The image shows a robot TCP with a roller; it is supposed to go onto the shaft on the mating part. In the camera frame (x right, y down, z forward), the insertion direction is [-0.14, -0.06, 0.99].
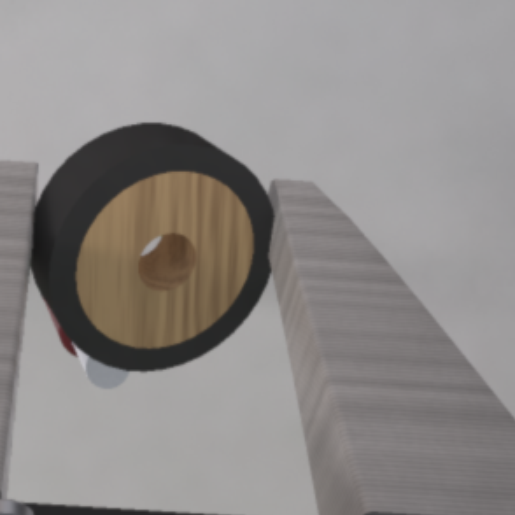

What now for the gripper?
Tilt the roller's tail end 10.6 deg left and 14.1 deg up in the image, pivoting on its leading end. Move the roller 4 mm left and 23 mm down in the image. Then push it straight on.
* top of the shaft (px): x=108, y=366
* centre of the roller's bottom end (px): x=136, y=230
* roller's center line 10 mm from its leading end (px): x=162, y=257
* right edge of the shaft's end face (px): x=130, y=365
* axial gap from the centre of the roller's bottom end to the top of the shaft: 5 mm
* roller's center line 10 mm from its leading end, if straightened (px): x=150, y=241
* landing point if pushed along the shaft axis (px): x=130, y=225
